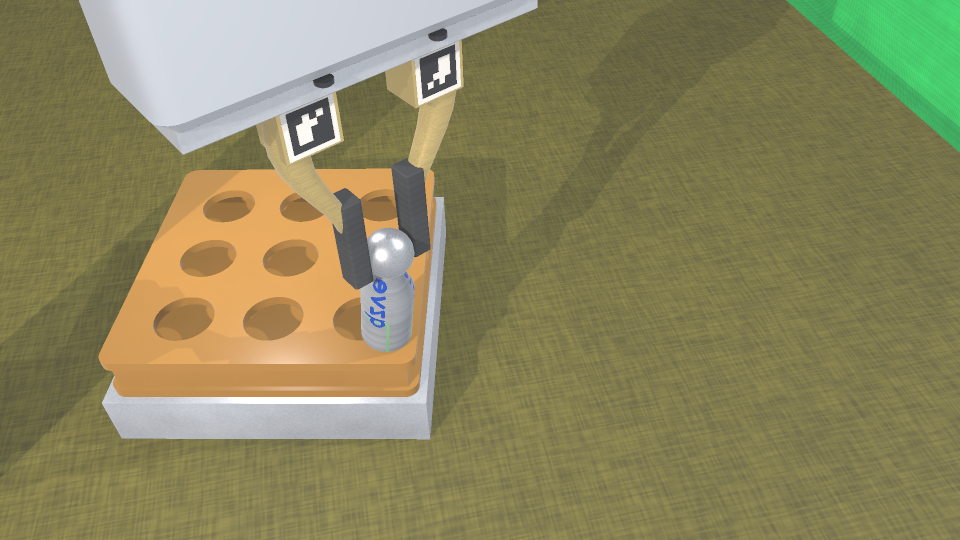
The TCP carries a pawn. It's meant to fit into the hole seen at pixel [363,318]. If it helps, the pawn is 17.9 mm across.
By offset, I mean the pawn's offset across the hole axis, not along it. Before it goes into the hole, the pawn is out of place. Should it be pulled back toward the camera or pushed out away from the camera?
Pushed out
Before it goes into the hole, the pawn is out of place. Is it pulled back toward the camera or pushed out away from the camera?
Pulled back
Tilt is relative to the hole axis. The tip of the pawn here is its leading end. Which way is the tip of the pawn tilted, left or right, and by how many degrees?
Left, 5 degrees
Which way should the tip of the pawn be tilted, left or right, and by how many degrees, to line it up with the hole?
Right, 5 degrees
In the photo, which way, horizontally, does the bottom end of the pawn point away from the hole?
Left
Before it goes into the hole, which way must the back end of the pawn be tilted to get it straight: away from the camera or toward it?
The back end must be tilted 10° away from the camera.
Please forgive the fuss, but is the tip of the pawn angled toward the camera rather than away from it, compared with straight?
No
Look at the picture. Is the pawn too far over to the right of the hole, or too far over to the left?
right
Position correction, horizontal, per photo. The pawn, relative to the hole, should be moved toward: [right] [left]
Left
